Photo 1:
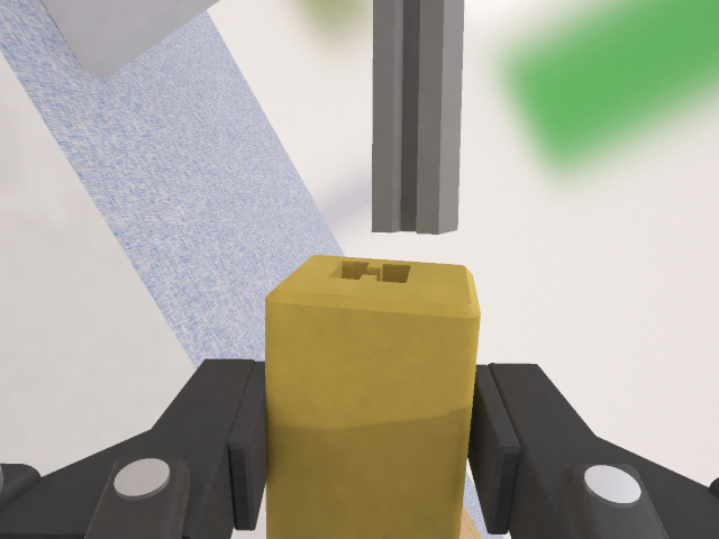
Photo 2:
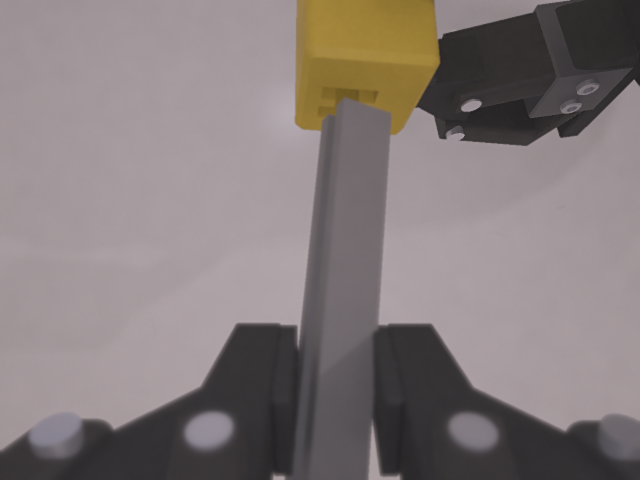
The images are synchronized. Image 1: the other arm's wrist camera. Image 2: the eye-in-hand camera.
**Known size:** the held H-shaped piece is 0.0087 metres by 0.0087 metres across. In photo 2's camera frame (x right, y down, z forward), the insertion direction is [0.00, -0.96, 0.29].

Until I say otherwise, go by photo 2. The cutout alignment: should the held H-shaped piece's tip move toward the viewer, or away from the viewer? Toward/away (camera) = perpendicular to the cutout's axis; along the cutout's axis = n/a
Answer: away
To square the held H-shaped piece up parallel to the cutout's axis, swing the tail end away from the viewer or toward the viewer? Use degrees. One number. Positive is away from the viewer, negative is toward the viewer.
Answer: -2
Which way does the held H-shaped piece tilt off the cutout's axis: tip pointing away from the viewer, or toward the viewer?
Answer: toward
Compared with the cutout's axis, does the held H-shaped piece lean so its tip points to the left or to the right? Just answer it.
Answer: right
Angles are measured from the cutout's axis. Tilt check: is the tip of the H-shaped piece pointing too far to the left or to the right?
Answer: right
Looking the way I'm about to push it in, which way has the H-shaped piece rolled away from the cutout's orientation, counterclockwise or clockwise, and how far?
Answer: Clockwise, 17°.
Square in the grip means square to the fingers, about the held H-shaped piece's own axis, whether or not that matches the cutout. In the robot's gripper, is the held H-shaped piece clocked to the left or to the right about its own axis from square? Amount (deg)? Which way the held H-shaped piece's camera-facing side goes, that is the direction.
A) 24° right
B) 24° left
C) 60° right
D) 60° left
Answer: A
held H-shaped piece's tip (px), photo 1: (416, 231)
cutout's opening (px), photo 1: (371, 271)
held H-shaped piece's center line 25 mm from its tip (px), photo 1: (419, 28)
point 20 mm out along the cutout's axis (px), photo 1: (378, 117)
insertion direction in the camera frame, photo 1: [-0.04, 0.97, 0.24]
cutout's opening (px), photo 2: (346, 104)
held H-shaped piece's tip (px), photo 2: (355, 117)
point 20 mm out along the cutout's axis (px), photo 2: (348, 206)
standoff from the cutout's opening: 5.9 mm
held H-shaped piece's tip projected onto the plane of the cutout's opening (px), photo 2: (355, 87)
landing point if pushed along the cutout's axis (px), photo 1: (413, 275)
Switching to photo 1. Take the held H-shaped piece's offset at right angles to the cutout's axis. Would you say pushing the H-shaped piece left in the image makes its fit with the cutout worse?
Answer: No
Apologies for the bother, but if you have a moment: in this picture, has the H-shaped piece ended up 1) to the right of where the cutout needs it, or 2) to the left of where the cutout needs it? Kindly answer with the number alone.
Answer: 1
